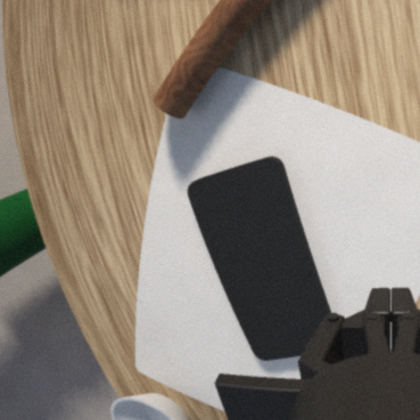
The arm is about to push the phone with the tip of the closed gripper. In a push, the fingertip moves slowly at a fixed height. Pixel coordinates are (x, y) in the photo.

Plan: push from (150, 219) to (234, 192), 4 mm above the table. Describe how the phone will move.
It slides, and turns clockwise by about 25° (seen from above).

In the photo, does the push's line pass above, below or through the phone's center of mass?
Above it

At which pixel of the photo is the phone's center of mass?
(264, 269)

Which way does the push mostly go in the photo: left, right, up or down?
right
